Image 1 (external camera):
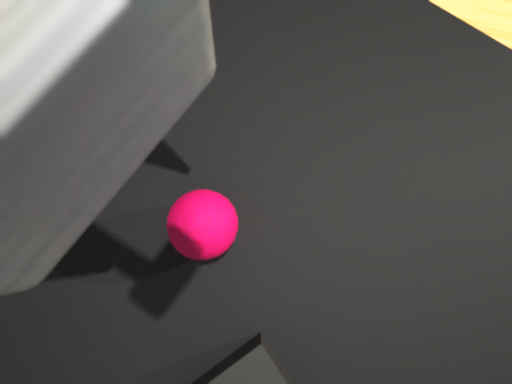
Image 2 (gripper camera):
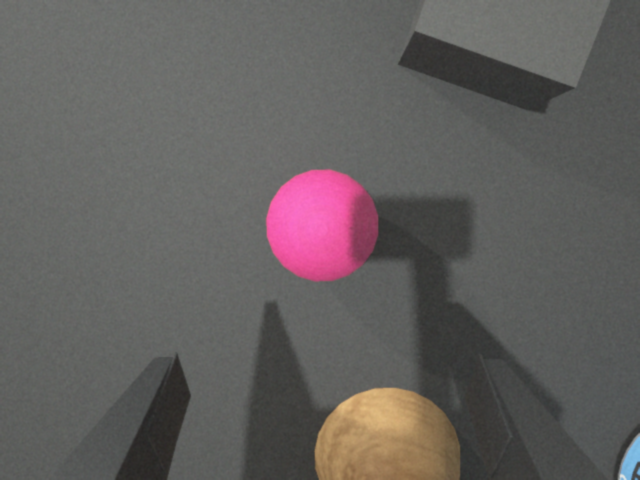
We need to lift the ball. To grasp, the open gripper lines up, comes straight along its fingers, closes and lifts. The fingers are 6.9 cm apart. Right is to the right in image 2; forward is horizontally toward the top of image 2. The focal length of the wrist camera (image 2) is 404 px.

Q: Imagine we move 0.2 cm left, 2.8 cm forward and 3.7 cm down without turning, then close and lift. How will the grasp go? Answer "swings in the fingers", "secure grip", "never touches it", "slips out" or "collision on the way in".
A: slips out
